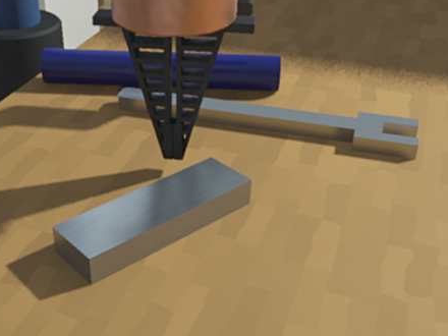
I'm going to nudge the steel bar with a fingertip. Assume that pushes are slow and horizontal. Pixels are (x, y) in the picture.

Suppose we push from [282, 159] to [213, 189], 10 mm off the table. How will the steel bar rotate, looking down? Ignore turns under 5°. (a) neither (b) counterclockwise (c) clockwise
a

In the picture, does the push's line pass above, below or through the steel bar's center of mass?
Through it

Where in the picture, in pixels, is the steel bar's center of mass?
[157, 214]

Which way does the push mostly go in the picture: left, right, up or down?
left
